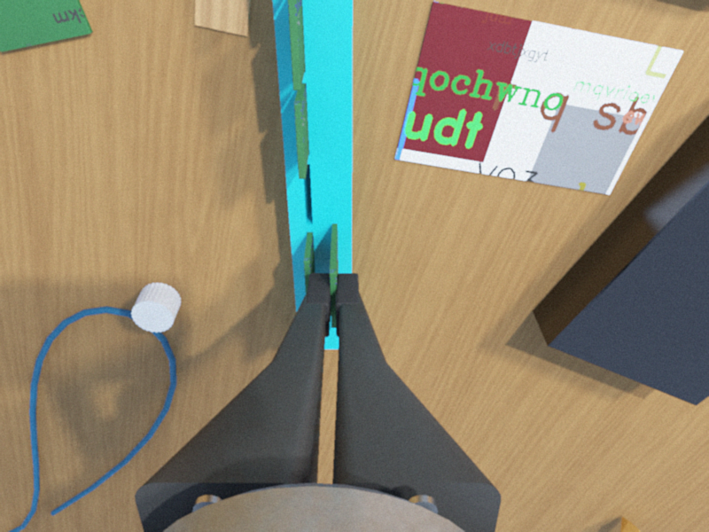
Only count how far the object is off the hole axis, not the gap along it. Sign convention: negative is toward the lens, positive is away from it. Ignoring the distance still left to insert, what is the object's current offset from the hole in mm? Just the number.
22.5
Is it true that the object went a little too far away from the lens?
Yes
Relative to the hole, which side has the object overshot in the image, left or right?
Right
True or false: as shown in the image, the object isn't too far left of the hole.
True
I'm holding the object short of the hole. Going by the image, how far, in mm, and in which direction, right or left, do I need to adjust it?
11.9 mm, left
